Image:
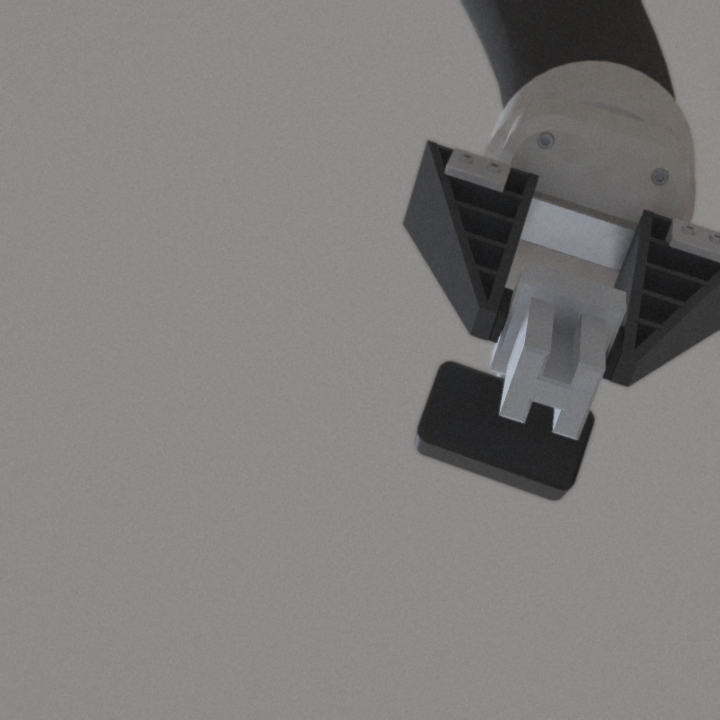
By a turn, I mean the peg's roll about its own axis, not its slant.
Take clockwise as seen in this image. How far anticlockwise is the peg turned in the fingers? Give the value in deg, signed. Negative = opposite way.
0
